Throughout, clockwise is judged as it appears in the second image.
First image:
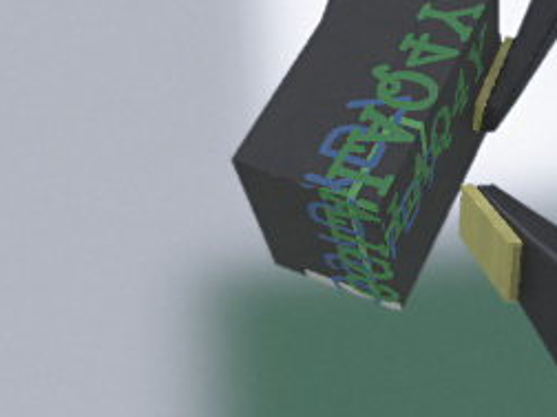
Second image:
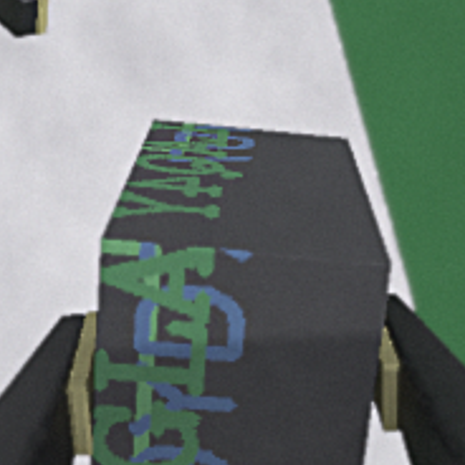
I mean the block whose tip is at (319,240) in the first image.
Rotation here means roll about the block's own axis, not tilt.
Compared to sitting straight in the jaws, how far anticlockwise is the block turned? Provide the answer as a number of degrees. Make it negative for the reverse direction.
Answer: -8
